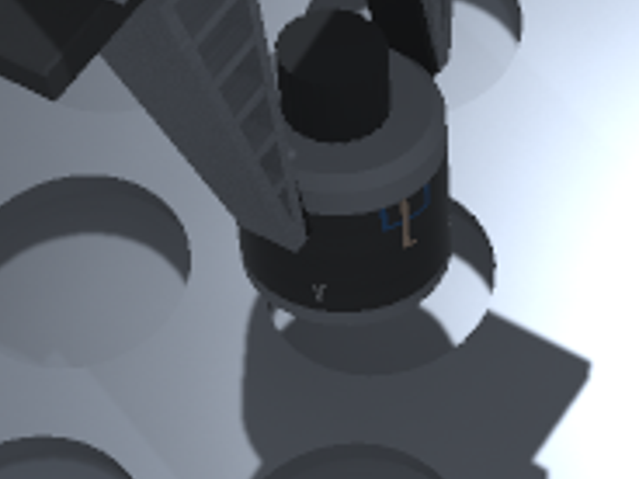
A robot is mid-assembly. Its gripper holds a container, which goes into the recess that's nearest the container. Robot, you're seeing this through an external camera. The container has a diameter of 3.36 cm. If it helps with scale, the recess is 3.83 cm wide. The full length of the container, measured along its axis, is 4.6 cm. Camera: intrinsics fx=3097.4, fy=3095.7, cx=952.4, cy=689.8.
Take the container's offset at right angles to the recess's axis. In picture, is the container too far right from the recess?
No
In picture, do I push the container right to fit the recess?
Yes
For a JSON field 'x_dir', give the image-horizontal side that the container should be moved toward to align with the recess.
right
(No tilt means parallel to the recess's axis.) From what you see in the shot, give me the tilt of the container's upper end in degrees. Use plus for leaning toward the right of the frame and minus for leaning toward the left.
9°
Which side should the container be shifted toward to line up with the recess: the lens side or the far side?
the far side
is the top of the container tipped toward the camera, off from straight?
no
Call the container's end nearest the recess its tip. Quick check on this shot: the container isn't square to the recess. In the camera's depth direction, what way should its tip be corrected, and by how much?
Away from the camera, 7°
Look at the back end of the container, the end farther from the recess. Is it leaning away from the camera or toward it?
Away
